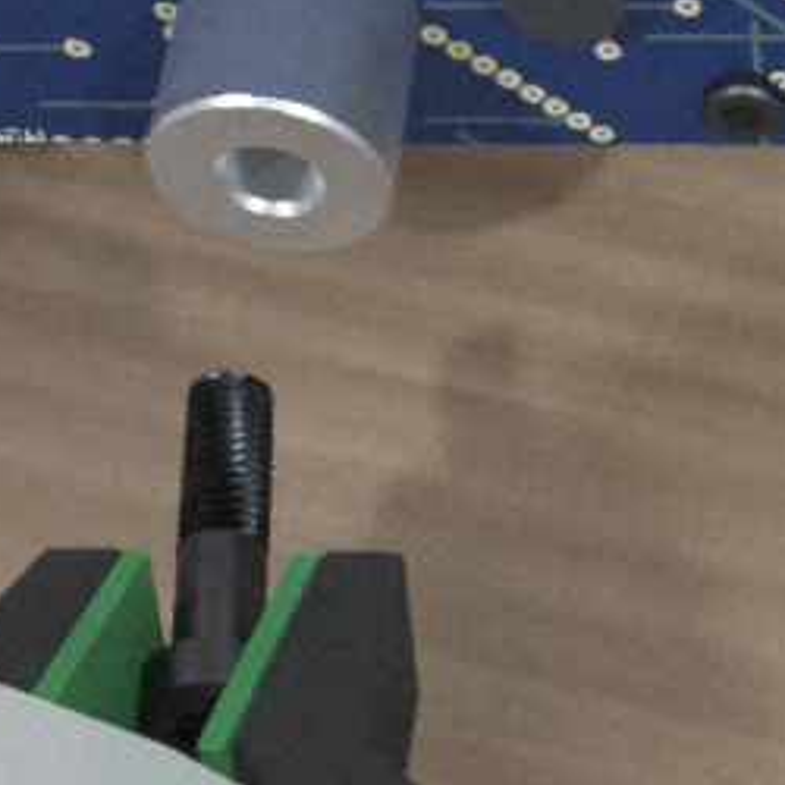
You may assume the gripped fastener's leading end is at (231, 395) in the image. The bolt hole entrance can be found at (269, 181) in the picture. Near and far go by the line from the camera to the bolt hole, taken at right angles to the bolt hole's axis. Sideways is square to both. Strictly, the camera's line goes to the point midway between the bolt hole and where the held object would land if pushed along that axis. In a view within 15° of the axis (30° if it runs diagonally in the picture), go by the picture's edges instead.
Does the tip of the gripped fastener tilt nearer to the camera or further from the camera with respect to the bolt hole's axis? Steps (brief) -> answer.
If it were straight, the gripped fastener would be seen about 59° from end-on
It's seen about 51° from end-on
Its tail end leans 59 - 51 = 8° nearer to the camera, so its tip points further from the camera
So: Further
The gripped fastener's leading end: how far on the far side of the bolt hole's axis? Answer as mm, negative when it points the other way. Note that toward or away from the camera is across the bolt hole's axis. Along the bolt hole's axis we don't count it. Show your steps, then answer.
Tip at (231, 395), bolt hole at (269, 181)
Gap along the axis ≈ 15.5 mm
Pushed straight in, it lands at (271, 184)
Its miss has a component of 2.0 px further from the camera
Scale that way ≈ 9.79 px/mm
Offset = 2.0 / 9.79 = 0.2 mm
So: 0.2
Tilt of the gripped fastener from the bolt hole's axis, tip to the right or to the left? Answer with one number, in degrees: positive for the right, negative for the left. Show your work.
Tip at (231, 395)
20 mm back along its center line: (216, 687)
If it were straight, that would be at (171, 708)
The difference has a component of 39.3 px to the right
At about 19.71 px/mm, that's 39.3 / 19.71 = 2.0 mm
Its tail end leans asin(2.0 / 20) = 6° that way, so its tip points to the left
So: -6
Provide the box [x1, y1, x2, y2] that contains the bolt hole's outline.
[223, 153, 315, 209]
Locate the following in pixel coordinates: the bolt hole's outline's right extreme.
(315, 192)
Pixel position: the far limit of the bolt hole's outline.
(264, 208)
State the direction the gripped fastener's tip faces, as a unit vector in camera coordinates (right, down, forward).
[-0.14, -0.81, 0.57]
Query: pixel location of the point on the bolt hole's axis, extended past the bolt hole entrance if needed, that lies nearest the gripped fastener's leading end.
(229, 393)
